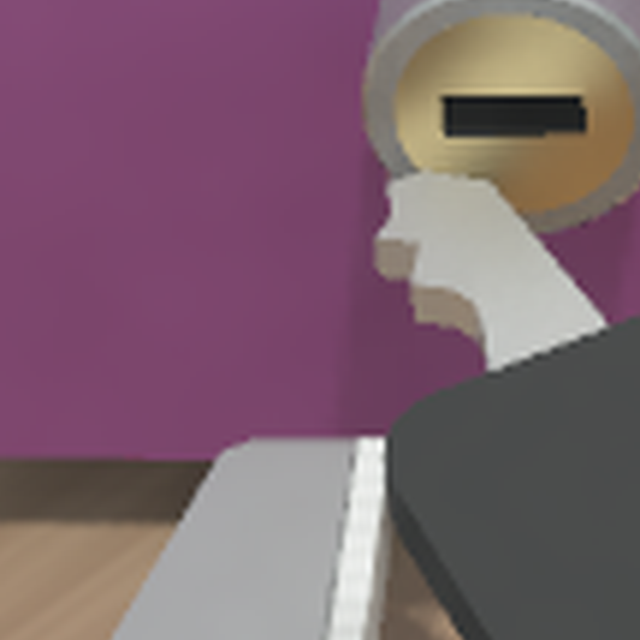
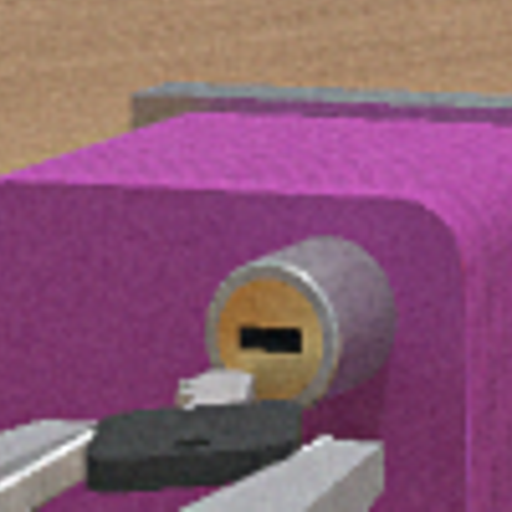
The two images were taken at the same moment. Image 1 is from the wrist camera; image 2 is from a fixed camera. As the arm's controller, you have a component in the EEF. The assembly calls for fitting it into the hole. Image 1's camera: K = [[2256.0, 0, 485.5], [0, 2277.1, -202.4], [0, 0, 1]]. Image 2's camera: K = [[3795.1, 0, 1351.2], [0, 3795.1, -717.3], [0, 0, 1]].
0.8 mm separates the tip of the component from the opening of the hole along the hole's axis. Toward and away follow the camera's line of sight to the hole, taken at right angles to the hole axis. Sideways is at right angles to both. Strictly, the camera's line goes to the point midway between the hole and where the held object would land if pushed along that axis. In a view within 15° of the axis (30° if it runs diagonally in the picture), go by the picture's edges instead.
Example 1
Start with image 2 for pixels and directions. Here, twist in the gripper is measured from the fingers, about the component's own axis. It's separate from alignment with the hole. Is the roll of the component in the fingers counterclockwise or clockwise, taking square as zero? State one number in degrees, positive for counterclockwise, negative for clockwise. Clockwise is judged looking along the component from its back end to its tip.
0
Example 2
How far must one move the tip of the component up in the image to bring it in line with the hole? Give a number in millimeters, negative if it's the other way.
2.0
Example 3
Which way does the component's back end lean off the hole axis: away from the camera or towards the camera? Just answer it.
towards
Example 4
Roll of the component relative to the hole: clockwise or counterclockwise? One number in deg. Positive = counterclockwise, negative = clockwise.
0
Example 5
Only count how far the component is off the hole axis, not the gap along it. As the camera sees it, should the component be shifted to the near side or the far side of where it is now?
the near side
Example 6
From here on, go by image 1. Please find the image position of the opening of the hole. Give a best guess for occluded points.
(513, 115)
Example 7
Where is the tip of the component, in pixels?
(408, 195)
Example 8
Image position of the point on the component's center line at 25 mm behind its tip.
(602, 450)
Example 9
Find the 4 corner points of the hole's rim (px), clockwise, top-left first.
(439, 95), (584, 93), (586, 135), (443, 136)
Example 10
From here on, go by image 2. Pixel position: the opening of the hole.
(270, 339)
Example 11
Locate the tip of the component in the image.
(218, 382)
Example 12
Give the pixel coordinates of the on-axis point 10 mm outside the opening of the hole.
(219, 362)
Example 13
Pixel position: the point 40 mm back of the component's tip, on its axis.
(187, 469)
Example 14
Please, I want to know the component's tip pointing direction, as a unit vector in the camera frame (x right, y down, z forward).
[-0.21, 0.05, 0.98]
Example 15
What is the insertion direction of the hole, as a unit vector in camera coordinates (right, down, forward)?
[0.31, 0.01, 0.95]
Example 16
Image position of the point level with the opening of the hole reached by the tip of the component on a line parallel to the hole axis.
(222, 380)
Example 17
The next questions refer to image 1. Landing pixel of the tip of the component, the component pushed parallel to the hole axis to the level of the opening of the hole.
(409, 186)
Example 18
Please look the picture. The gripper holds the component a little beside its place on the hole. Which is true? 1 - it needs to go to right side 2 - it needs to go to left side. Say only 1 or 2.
1
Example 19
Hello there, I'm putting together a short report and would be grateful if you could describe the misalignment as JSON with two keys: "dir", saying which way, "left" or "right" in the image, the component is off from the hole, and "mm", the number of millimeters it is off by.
{"dir": "left", "mm": 5.5}
